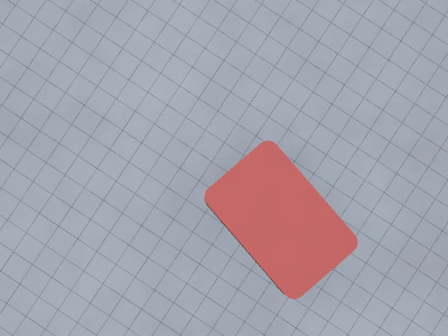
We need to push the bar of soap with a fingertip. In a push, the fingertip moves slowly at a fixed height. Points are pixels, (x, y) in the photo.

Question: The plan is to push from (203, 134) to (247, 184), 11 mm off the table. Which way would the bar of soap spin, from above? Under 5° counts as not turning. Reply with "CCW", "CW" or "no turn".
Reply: no turn
